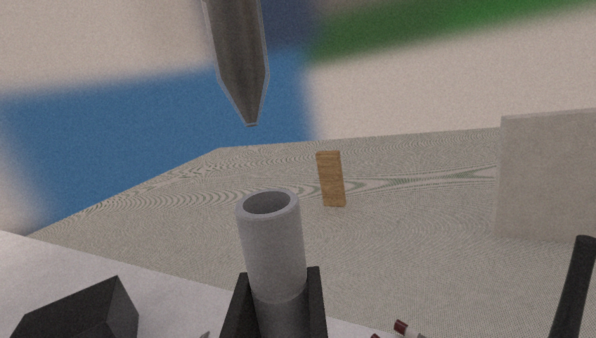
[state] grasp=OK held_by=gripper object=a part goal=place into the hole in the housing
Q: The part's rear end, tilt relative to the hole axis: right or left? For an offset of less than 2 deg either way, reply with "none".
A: none

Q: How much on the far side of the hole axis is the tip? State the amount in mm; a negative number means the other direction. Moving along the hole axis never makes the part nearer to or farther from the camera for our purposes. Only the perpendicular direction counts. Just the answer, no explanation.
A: +2

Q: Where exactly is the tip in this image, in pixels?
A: [251, 125]

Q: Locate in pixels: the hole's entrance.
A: [266, 201]

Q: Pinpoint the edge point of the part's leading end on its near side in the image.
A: [252, 126]

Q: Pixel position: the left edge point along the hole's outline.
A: [242, 205]

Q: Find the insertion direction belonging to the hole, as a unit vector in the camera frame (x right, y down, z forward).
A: [0.10, 0.93, 0.34]

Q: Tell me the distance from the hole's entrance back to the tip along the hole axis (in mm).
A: 18 mm

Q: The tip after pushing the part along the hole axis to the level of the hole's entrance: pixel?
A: [263, 198]

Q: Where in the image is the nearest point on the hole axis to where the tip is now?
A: [254, 126]
